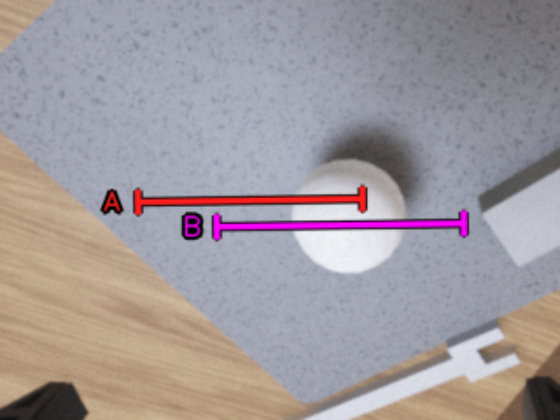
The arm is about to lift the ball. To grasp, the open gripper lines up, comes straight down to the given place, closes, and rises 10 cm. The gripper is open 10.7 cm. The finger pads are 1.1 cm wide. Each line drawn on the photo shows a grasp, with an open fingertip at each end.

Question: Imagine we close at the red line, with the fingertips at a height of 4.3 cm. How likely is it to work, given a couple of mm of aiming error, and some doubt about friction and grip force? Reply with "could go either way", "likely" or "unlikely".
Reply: unlikely
